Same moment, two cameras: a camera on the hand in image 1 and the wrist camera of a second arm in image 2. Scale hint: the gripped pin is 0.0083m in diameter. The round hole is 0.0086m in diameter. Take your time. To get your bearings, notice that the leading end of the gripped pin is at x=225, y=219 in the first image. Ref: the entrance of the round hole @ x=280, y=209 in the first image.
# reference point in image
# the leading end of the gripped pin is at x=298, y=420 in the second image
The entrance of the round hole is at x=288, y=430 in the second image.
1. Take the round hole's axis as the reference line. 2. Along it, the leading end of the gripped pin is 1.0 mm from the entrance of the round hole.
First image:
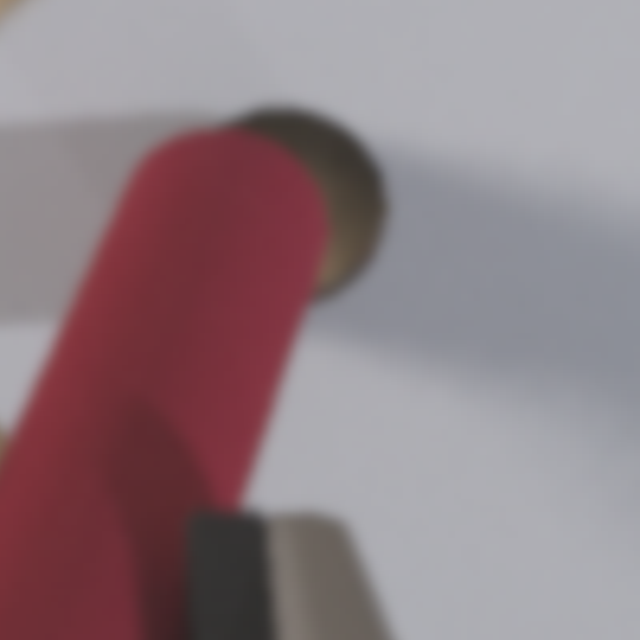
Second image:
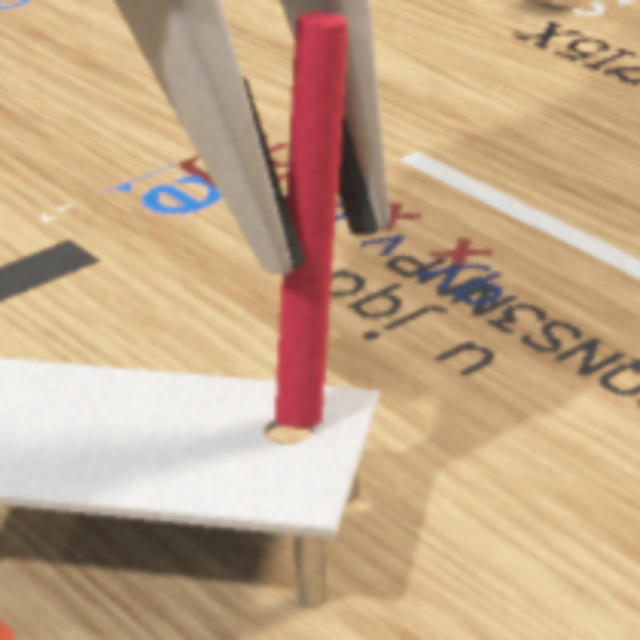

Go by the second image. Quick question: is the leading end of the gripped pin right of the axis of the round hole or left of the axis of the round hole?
right

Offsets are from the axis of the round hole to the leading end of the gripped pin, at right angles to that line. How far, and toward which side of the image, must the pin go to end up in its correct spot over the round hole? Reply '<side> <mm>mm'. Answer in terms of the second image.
left 2mm

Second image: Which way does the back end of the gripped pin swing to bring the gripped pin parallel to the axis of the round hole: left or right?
left

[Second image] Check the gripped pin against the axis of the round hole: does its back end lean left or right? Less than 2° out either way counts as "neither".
right

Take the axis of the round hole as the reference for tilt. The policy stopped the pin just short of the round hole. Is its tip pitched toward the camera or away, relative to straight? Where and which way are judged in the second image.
Its tip is pitched toward the camera.

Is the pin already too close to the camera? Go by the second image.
No

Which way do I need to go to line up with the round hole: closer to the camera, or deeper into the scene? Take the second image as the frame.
Closer to the camera.
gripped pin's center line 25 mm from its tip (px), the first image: x=97, y=544
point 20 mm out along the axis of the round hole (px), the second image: x=283, y=329
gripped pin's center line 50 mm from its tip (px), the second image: x=315, y=133
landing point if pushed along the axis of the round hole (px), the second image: x=298, y=425
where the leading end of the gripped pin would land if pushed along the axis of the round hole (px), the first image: x=224, y=210
